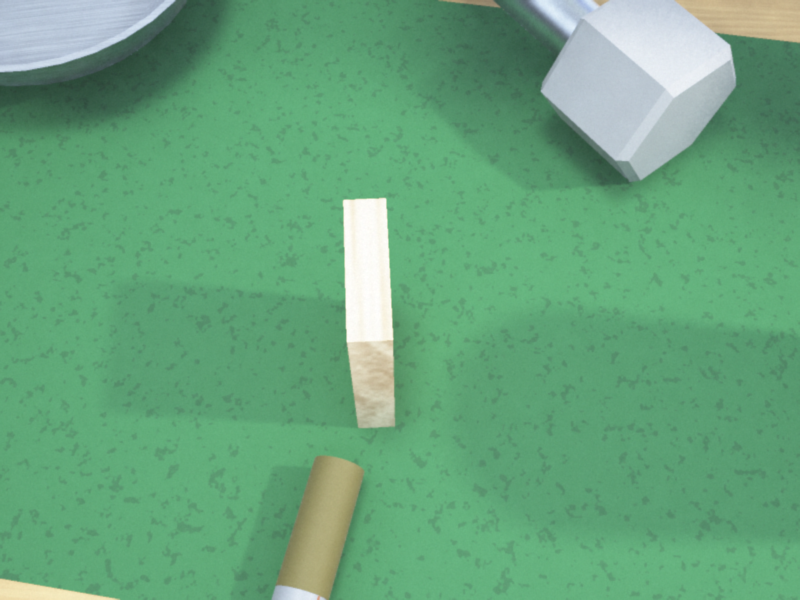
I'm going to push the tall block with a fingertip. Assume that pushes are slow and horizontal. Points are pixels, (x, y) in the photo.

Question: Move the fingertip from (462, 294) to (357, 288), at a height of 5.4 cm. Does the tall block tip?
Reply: Yes
